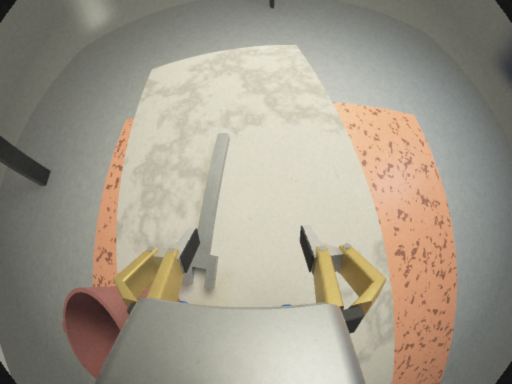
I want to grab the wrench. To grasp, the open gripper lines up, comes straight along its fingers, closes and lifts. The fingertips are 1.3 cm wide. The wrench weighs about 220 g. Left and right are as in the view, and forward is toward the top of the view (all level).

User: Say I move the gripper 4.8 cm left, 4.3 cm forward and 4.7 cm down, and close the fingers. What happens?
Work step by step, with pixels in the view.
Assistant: Open fingertips: (175, 199) and (241, 197)
Their height above the table: 1.8 cm
Way in: clear.
Between the pads: nothing. They close 0.7 cm short of it.
Answer: The fingers miss it, and close on air.
